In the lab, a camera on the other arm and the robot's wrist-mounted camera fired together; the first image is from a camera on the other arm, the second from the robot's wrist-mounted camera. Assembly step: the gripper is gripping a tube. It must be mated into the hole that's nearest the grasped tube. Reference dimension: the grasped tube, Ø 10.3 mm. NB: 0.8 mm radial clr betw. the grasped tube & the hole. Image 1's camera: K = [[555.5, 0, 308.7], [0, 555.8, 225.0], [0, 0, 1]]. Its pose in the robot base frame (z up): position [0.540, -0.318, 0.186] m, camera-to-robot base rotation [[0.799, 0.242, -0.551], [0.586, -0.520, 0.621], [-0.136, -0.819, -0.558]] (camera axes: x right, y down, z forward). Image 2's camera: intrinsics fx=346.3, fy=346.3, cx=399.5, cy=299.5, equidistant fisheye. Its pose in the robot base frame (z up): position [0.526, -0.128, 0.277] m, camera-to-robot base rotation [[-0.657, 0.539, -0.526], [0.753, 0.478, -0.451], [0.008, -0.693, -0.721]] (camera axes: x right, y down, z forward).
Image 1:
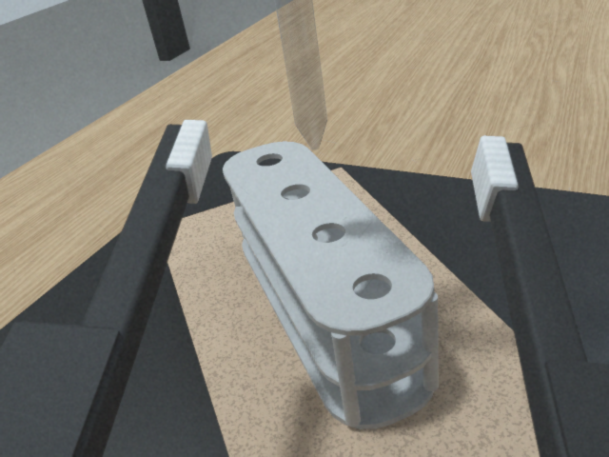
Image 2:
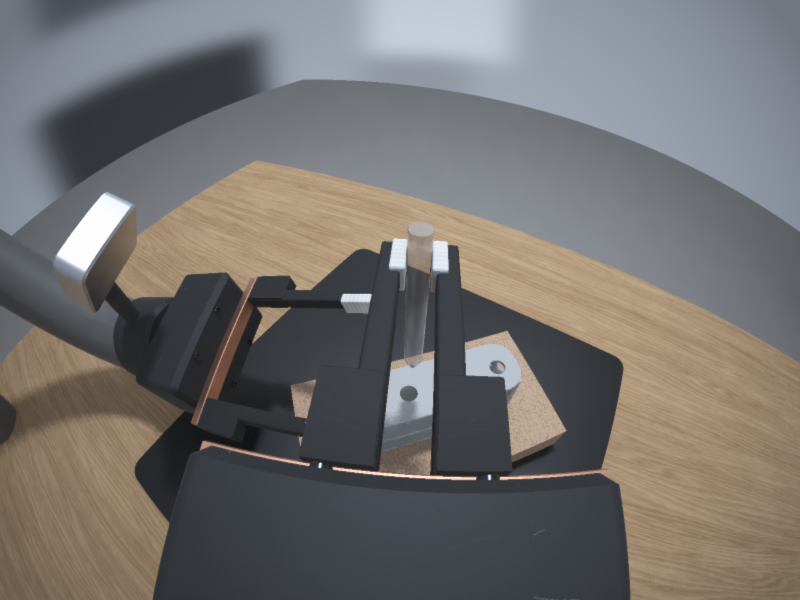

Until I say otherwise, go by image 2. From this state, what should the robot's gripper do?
Shift the tube 1.1 mm left. Then push it straight in.
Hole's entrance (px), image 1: [328, 232]
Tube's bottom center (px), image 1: [315, 148]
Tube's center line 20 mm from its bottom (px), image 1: [306, 88]
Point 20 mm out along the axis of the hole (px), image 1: [321, 183]
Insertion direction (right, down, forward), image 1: [0.14, 0.82, 0.56]
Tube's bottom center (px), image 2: [412, 366]
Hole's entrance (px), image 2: [408, 393]
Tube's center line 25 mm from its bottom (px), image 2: [414, 340]
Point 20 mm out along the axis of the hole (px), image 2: [409, 377]
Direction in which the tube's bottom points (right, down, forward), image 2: [-0.01, 0.69, 0.72]
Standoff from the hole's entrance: 32.5 mm
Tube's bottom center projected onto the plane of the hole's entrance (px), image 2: [410, 392]
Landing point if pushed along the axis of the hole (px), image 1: [327, 230]
